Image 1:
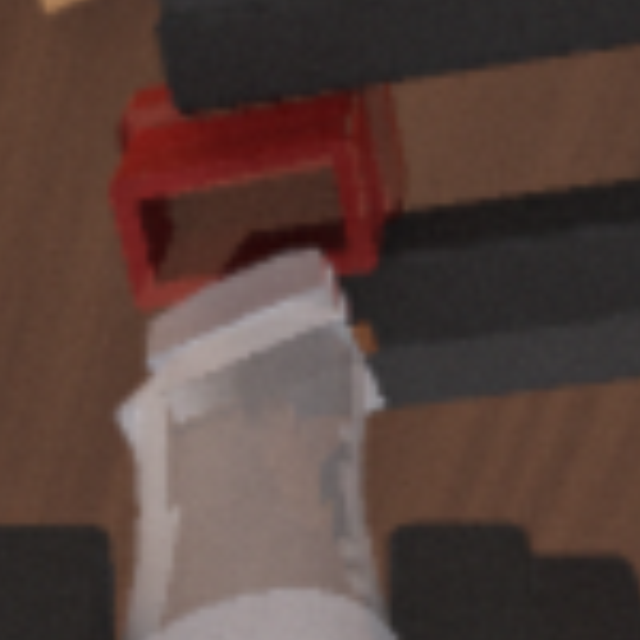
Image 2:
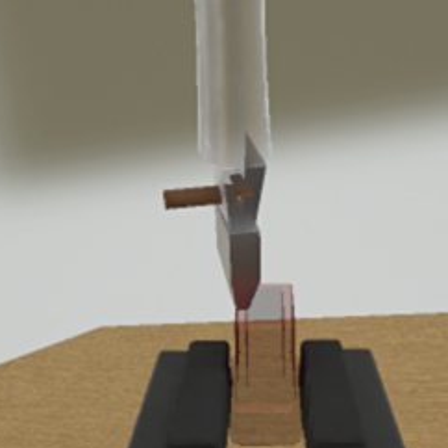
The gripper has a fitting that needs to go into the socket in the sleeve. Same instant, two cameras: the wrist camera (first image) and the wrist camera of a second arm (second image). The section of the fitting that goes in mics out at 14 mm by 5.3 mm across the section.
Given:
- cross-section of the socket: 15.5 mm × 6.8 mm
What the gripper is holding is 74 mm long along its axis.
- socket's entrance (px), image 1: x=242, y=225
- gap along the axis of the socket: 0 mm
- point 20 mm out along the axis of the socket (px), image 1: x=216, y=308
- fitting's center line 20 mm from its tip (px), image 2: x=236, y=198
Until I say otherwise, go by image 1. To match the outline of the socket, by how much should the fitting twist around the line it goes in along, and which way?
Clockwise, 12.3°.
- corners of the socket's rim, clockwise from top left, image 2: x=246, y=287, x=282, y=287, x=284, y=323, x=245, y=323
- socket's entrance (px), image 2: x=264, y=304
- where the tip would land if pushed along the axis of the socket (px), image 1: x=250, y=282
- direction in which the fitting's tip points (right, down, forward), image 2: [0.01, 0.83, 0.56]
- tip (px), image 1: x=249, y=284
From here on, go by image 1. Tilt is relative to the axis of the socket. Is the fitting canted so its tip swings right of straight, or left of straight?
Left
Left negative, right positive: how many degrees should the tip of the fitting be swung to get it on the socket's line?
4.8°
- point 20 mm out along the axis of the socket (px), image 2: x=263, y=197
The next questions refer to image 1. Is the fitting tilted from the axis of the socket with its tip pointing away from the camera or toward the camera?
away
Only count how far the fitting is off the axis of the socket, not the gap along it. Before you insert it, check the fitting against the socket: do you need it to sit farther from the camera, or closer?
Closer
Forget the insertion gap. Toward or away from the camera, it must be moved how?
Toward the camera
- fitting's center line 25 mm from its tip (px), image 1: x=250, y=391
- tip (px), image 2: x=239, y=301
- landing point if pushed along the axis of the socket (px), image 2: x=239, y=303
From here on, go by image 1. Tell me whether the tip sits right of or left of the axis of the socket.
right
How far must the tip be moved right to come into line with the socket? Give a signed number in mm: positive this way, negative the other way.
-2
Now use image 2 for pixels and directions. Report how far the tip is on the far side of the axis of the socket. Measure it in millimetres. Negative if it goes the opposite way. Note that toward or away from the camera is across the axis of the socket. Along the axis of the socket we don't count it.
0
